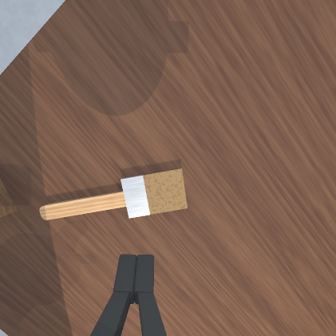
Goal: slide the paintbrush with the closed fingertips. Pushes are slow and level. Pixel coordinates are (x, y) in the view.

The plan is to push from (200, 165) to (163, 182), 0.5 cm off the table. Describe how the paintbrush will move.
It slides along with almost no turn.
